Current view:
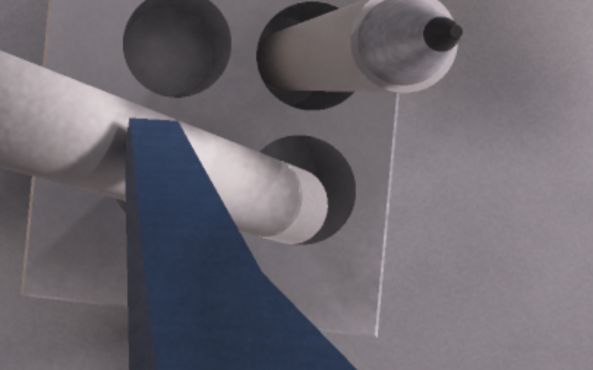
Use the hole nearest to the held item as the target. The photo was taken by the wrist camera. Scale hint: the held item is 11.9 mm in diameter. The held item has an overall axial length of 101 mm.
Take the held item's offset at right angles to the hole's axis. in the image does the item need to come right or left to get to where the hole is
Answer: right
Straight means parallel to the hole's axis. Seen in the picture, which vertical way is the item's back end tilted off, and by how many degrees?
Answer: Up, 14°
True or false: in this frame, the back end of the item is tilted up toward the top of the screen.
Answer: True
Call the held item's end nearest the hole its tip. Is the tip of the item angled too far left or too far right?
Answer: Too far right
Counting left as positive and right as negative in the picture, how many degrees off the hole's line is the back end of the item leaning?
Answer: 37°
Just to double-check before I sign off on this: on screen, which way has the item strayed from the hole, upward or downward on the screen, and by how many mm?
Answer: Downward, 1.4 mm
